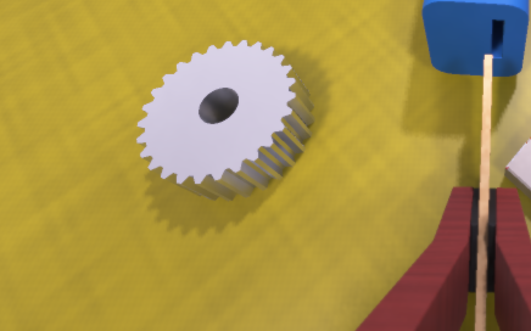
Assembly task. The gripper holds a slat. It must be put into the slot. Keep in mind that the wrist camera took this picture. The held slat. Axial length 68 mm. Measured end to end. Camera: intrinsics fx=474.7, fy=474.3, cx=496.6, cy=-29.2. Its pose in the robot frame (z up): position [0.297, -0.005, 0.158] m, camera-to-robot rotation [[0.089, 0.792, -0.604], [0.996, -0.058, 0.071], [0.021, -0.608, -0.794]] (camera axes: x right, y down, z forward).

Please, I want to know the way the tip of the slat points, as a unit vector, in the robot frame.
[-0.99, 0.11, 0.12]

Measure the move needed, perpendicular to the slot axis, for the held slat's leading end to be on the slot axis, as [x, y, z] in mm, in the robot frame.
[0.3, 2.2, 1.7]

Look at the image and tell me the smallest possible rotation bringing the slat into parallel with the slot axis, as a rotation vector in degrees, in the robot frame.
[-1, -7, -2]

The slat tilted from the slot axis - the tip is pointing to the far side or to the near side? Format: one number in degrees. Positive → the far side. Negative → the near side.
-7

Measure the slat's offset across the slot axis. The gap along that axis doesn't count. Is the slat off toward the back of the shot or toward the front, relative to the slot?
Toward the back

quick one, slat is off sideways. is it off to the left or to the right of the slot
to the left

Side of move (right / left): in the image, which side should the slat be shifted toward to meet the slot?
Right
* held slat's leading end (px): [488, 67]
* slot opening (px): [497, 40]
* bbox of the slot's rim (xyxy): [491, 20, 504, 58]
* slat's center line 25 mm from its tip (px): [485, 153]
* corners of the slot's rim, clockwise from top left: [492, 20], [504, 20], [501, 58], [491, 57]
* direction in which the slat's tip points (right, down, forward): [0.02, -0.86, 0.51]
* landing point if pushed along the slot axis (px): [490, 42]
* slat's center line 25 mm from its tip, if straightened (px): [482, 151]
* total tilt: 7 degrees
